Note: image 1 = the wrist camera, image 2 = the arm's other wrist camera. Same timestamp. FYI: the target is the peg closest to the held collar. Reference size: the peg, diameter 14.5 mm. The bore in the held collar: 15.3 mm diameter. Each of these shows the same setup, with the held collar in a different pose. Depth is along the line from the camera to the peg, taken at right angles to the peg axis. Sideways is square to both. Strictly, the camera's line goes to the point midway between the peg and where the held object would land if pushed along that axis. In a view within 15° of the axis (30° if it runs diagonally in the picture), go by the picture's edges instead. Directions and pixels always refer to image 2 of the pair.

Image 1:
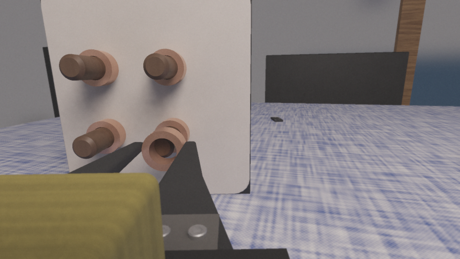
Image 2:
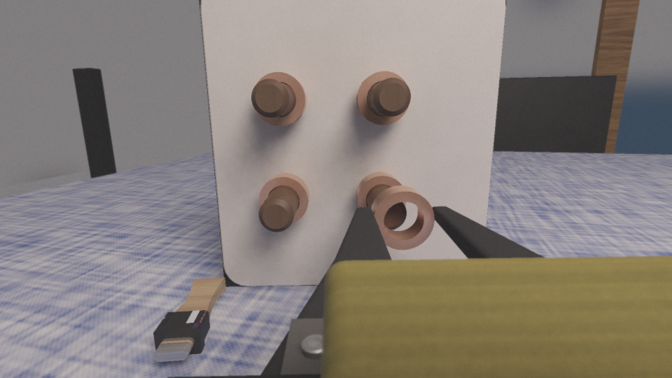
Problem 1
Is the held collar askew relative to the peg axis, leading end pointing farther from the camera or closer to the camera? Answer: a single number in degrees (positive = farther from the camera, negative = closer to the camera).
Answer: 0
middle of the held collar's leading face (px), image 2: x=398, y=213
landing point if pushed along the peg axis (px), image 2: x=398, y=213

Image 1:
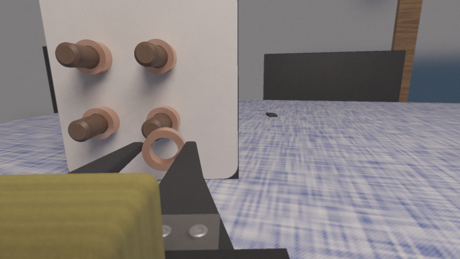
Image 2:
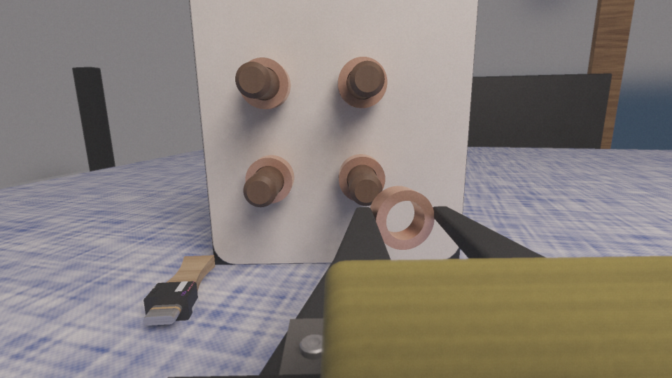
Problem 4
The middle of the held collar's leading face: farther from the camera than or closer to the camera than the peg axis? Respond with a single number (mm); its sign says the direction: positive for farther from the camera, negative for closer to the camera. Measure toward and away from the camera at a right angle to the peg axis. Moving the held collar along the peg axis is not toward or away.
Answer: 11.1
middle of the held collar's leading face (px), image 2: x=396, y=213
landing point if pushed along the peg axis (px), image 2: x=391, y=206

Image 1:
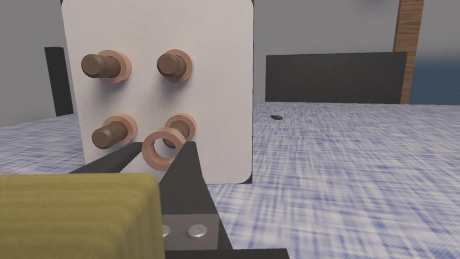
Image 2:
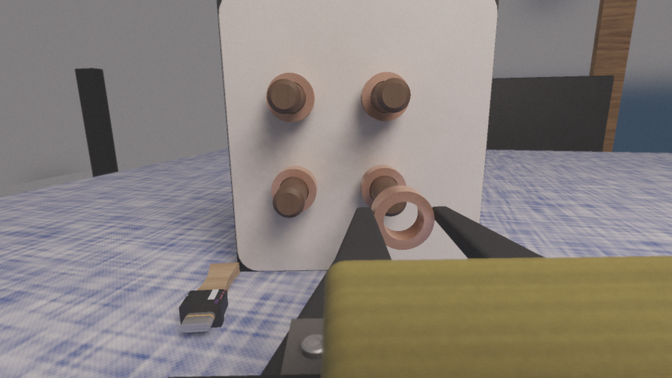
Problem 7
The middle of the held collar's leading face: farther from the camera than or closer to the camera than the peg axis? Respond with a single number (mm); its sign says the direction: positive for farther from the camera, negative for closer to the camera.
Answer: 0.3
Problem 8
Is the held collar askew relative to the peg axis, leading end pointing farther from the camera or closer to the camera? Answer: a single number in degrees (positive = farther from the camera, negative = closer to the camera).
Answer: 0
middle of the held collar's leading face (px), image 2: x=398, y=213
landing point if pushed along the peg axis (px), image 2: x=392, y=202

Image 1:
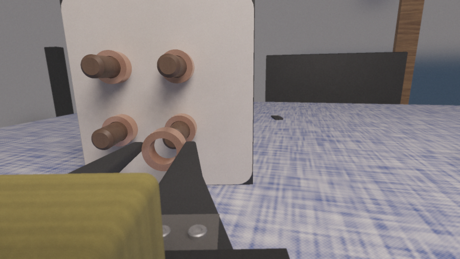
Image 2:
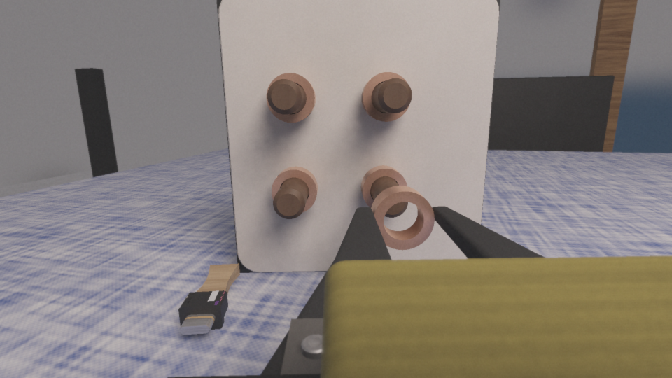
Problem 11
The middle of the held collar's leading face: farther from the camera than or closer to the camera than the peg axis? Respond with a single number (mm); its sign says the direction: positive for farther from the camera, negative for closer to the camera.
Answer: 0.0
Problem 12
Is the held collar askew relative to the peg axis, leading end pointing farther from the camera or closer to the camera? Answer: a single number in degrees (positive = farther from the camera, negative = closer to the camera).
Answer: 0
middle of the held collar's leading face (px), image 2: x=398, y=213
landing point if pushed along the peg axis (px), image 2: x=393, y=203

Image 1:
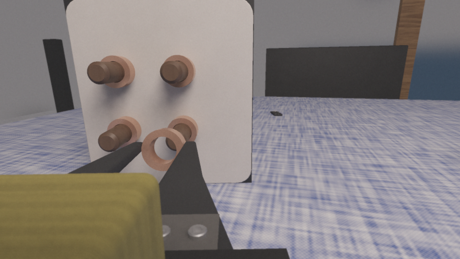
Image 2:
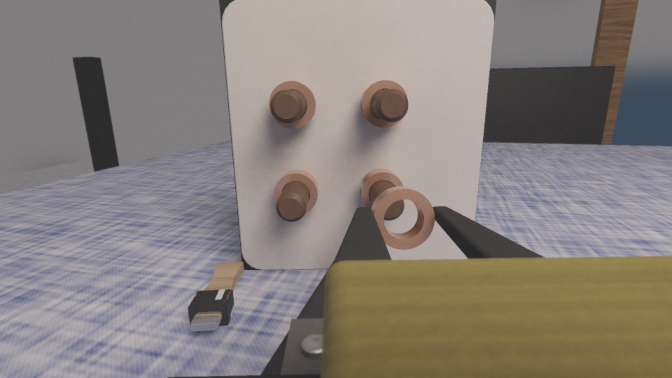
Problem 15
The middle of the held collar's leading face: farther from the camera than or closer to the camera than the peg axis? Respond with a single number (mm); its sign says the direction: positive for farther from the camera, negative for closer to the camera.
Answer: -3.6
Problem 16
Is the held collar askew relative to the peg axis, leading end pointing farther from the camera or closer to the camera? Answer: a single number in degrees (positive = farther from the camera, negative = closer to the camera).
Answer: 8
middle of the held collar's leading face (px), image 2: x=398, y=215
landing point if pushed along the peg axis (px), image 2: x=390, y=199

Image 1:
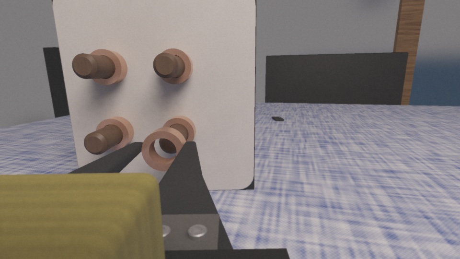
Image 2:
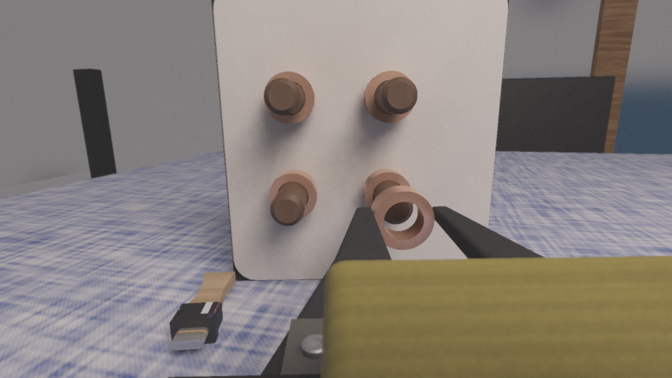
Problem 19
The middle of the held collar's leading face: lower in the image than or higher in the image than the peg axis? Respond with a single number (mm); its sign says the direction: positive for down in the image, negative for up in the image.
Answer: -0.1
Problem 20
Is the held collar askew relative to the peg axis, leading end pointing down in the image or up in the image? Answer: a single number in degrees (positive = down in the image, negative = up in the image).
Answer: 0
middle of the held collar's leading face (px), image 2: x=398, y=213
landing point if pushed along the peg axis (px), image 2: x=396, y=209
